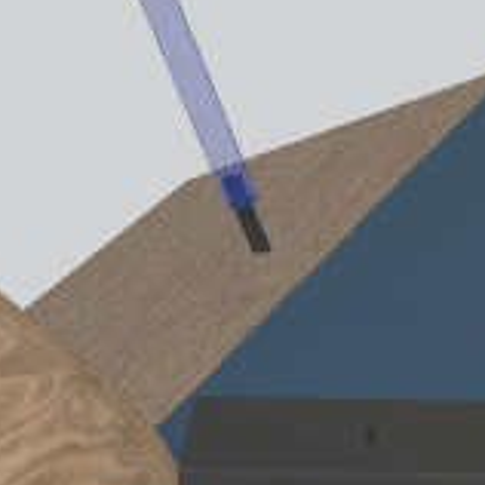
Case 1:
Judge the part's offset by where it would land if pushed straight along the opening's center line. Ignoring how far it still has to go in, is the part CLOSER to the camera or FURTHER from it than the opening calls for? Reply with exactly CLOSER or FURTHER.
FURTHER

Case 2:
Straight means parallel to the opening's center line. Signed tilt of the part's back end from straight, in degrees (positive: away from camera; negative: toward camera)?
+2°

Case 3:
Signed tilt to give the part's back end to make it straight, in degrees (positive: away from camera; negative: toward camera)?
-2°

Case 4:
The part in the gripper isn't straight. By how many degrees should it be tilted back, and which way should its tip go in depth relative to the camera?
2°, tip away from the camera

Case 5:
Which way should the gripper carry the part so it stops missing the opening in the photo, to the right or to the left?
It should carry it to the right.

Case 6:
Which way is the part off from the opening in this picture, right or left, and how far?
Left, 11.4 mm

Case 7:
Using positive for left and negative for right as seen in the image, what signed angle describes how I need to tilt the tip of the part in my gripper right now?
23°

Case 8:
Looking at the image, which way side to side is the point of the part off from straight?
Right

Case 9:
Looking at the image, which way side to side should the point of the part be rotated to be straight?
Left
